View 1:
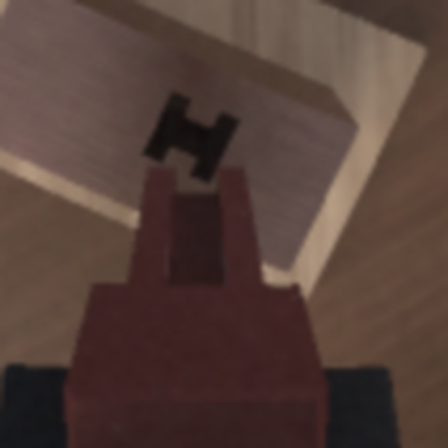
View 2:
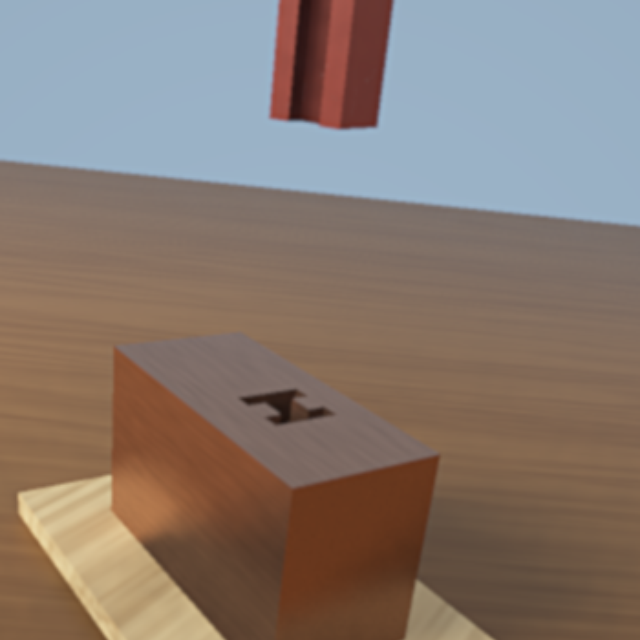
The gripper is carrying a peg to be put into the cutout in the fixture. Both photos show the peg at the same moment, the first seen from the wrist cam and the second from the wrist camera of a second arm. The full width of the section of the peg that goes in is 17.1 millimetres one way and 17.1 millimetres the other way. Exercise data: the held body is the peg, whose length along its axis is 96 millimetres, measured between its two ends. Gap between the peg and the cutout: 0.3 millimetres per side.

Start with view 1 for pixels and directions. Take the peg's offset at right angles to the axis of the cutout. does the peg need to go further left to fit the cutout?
yes

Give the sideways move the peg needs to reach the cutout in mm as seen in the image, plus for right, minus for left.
-1 mm

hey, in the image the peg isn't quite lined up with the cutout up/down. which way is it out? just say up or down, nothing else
up

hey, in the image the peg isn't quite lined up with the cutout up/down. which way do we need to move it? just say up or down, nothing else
down

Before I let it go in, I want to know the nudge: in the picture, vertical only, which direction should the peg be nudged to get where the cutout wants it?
Down

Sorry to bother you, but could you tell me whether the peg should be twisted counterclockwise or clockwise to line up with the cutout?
Clockwise

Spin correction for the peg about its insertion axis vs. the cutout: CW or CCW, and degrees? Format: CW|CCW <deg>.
CW 24
